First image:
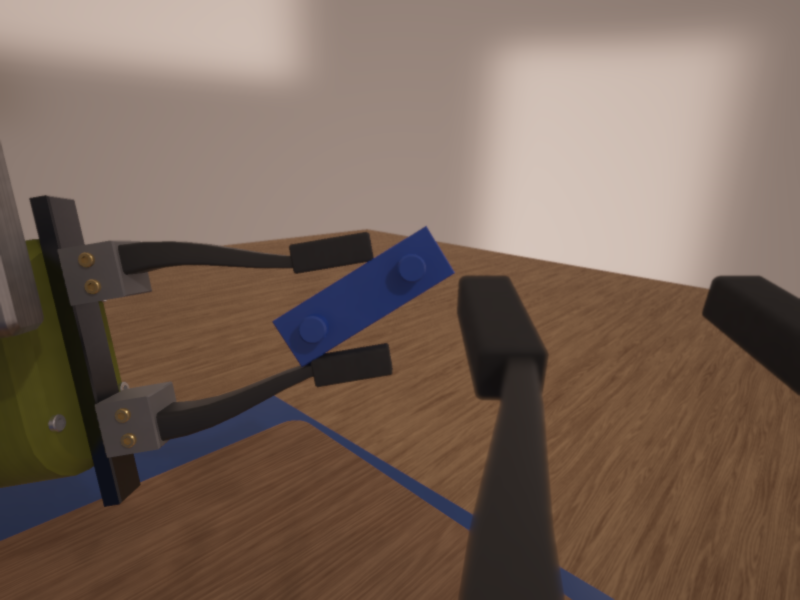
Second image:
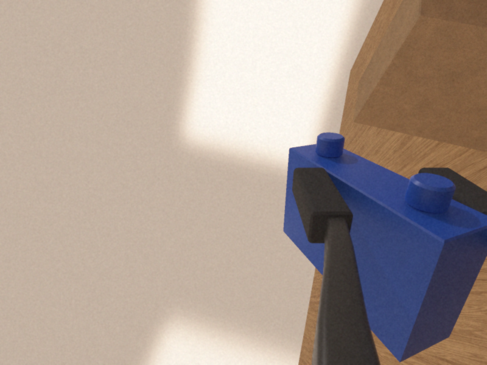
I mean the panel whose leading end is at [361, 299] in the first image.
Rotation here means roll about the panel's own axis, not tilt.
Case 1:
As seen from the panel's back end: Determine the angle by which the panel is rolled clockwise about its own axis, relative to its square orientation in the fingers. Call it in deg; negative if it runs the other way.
+22

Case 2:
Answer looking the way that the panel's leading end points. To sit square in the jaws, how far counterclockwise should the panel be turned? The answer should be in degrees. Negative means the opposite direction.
+22
